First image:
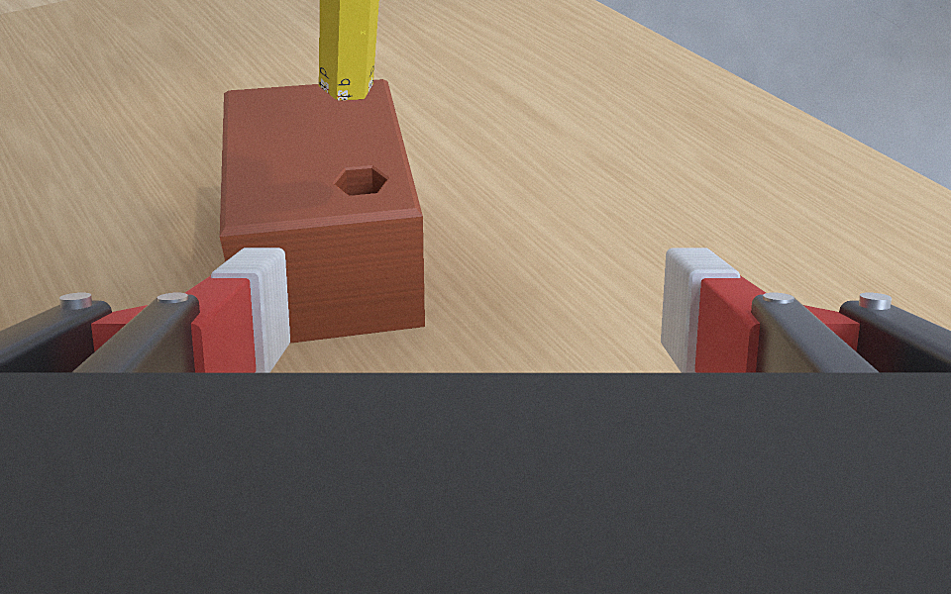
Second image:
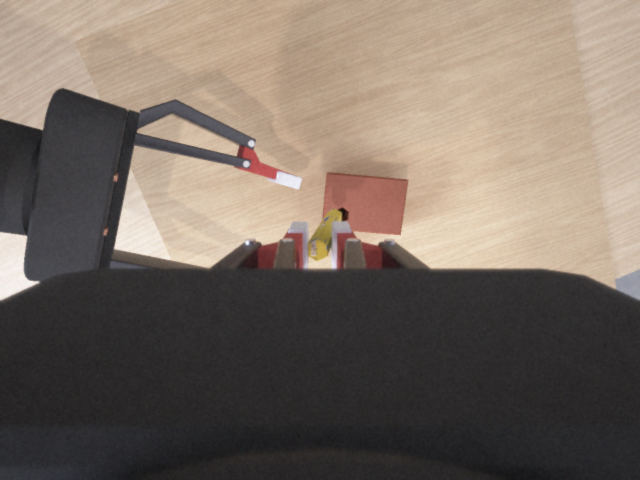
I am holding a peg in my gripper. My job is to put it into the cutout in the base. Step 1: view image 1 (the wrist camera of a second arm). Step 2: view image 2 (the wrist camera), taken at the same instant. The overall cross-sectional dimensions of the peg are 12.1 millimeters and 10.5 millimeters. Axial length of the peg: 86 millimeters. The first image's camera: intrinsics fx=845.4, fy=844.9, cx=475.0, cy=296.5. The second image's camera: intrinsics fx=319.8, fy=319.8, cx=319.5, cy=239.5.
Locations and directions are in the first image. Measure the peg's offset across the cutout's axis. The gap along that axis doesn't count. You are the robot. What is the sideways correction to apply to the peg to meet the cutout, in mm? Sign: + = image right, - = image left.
+1.7 mm
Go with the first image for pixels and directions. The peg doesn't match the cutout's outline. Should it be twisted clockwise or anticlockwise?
clockwise
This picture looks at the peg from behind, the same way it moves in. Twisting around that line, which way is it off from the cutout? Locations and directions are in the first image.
Counterclockwise.
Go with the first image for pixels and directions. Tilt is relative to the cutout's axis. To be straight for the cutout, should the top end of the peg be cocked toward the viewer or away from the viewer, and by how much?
Away from the viewer, 8°
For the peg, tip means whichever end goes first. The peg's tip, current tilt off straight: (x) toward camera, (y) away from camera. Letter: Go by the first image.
y
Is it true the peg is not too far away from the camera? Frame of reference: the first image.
Yes
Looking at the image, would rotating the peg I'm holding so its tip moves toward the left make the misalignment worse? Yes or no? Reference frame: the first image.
Yes
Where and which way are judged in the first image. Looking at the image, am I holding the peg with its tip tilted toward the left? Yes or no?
Yes
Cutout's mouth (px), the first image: (360, 180)
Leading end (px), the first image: (346, 86)
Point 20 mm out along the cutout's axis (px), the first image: (355, 109)
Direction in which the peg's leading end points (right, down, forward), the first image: [-0.15, 0.64, 0.75]
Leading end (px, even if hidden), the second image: (334, 216)
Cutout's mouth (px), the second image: (341, 215)
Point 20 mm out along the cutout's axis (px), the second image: (343, 218)
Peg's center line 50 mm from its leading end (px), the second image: (326, 232)
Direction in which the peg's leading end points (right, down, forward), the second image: [0.15, -0.27, 0.95]
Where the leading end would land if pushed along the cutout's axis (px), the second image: (332, 211)
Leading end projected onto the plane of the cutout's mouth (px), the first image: (355, 199)
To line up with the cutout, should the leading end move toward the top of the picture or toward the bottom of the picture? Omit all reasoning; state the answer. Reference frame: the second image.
Down
